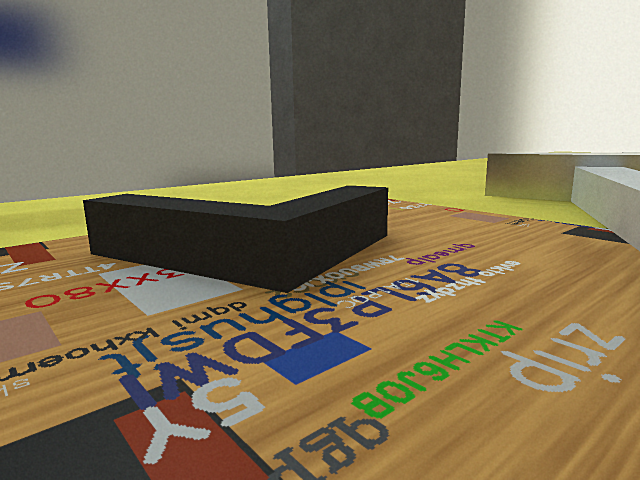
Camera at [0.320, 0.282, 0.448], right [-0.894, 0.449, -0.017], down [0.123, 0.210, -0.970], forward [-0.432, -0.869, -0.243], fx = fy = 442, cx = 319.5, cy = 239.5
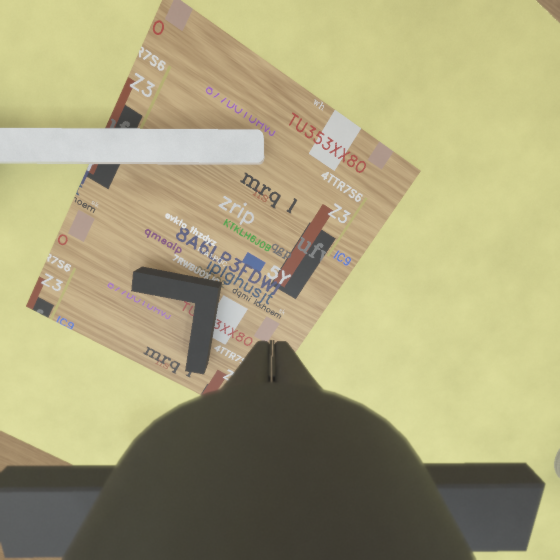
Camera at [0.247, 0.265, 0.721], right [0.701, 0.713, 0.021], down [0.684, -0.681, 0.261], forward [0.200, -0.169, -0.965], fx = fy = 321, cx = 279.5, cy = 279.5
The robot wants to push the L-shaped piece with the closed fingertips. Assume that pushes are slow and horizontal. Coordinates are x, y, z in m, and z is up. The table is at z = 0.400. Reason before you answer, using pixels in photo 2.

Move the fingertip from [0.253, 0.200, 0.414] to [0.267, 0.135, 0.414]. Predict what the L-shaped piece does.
Center of mass: [190, 310]
Path: [228, 246] to [195, 301]
The line of the push goes through the center of mass.
That leaves almost no lever to turn it.
Answer: It slides along with almost no turn.
